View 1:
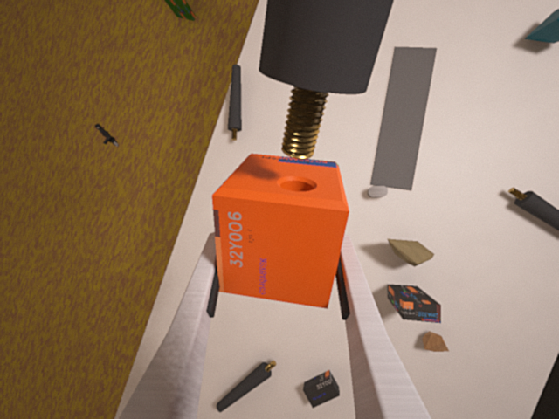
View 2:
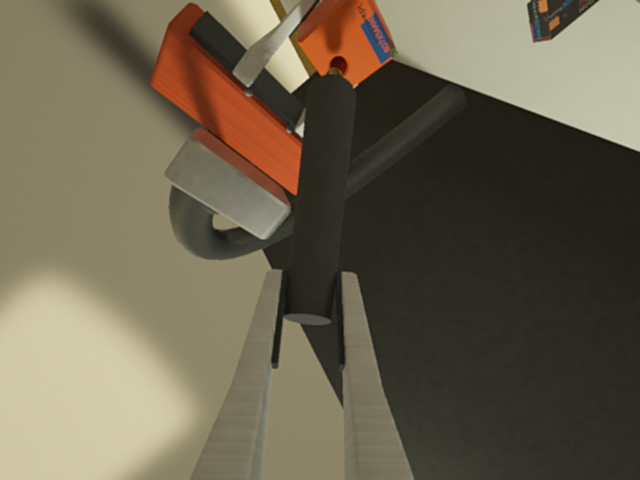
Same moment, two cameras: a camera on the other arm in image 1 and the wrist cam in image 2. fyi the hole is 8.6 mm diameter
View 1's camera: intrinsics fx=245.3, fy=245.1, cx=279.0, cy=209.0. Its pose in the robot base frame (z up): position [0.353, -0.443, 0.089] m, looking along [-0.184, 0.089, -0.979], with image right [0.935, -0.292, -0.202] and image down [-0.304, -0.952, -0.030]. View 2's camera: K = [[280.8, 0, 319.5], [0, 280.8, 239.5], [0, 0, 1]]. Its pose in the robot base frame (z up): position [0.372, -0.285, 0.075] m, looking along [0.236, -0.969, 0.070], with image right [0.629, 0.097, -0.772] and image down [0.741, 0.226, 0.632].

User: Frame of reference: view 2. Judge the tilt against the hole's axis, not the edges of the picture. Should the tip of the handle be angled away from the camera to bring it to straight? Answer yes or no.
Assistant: yes

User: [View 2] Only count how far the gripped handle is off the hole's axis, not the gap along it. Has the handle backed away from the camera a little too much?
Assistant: Yes

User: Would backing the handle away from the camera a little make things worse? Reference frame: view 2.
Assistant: Yes

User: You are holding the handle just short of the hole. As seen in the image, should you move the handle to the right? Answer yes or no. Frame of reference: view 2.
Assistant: Yes

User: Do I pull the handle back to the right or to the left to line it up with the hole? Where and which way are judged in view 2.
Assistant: right

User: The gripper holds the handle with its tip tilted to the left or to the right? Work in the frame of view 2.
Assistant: The tip is tilted to the right.

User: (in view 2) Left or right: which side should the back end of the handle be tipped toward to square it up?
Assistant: Right
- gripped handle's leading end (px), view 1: (297, 152)
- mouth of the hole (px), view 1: (296, 183)
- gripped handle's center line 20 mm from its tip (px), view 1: (318, 53)
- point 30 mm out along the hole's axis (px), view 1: (310, 45)
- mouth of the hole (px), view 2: (338, 66)
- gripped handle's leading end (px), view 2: (333, 76)
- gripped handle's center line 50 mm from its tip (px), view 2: (325, 157)
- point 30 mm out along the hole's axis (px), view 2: (338, 95)
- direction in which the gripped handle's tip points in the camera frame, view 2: [0.09, -0.88, 0.46]
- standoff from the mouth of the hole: 8.7 mm
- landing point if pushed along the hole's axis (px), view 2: (334, 68)
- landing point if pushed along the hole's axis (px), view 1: (293, 186)

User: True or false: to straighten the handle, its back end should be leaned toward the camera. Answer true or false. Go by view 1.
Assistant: false

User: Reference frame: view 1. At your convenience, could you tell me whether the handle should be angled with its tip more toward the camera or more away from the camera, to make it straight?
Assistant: Toward

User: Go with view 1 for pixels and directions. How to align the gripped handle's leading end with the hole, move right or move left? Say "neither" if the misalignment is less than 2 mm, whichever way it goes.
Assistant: neither

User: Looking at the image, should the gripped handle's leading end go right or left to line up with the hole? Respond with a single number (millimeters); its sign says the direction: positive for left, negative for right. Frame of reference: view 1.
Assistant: -0.7
